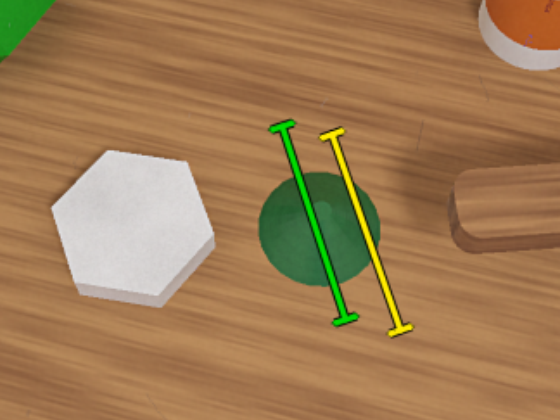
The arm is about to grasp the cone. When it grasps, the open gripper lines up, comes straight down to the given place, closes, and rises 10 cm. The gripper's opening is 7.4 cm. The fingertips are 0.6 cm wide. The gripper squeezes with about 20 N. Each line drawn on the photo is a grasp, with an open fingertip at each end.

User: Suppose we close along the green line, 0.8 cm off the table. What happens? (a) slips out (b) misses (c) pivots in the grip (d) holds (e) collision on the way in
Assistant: a
